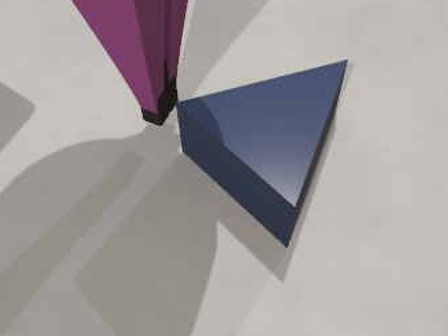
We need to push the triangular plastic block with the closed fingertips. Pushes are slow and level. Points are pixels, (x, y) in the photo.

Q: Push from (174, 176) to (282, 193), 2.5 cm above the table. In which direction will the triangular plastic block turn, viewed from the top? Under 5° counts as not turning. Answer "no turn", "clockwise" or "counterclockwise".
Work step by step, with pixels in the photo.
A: In the photo, it goes mostly right.
The center of mass is at (271, 143). Projected to the push's height, it's at (272, 128).
The push's line passes below the center of mass.
Pushing right, below the center of mass, turns it counterclockwise.
Answer: counterclockwise
